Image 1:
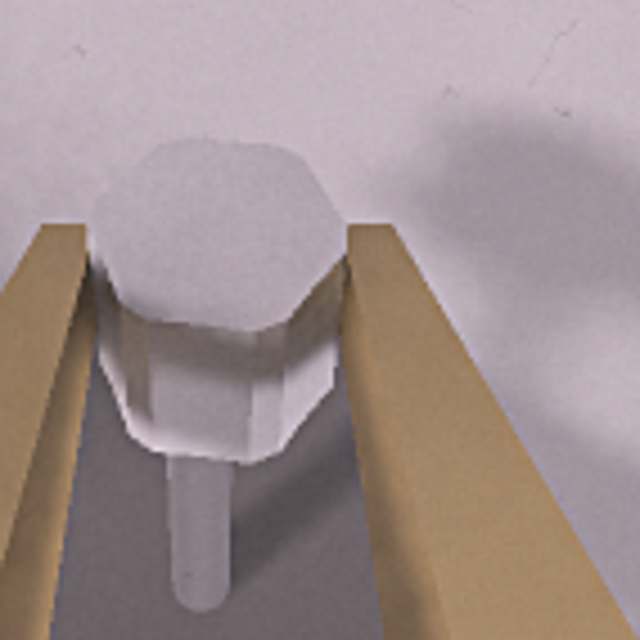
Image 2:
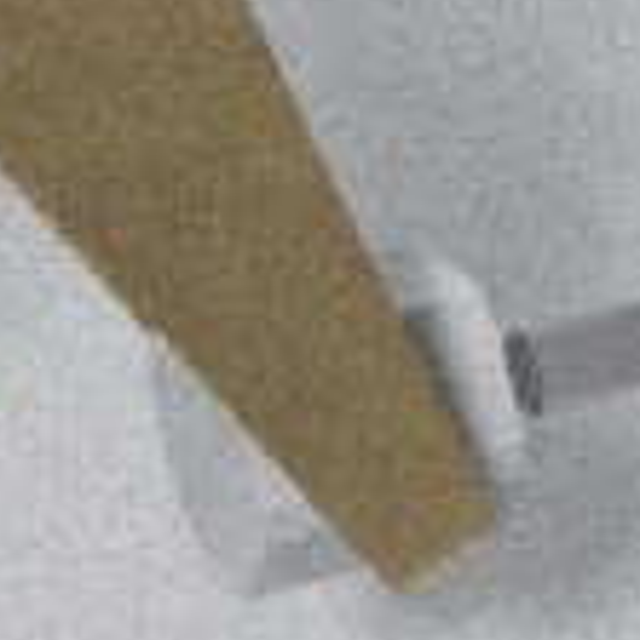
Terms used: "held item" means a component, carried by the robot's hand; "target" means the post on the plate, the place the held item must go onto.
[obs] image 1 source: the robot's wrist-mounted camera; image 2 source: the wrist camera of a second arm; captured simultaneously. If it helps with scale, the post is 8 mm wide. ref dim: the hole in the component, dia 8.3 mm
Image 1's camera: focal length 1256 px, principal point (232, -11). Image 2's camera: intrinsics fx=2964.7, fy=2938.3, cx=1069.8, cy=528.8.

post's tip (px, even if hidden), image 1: (198, 391)
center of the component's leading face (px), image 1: (217, 361)
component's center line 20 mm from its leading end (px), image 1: (217, 248)
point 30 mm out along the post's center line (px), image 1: (195, 221)
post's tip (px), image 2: (524, 373)
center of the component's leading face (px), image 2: (462, 384)
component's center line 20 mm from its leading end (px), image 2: (245, 439)
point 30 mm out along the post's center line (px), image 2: (197, 458)
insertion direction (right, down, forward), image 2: [0.82, -0.26, 0.51]
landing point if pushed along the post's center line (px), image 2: (514, 371)
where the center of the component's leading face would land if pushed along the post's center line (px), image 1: (217, 386)
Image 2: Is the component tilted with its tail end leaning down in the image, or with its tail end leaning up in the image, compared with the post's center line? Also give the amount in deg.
0 degrees
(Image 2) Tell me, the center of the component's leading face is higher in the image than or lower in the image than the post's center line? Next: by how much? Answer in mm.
higher, 0.5 mm
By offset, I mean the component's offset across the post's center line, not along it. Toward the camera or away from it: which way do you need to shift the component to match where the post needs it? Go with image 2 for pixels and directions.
Toward
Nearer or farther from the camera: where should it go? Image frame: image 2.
nearer
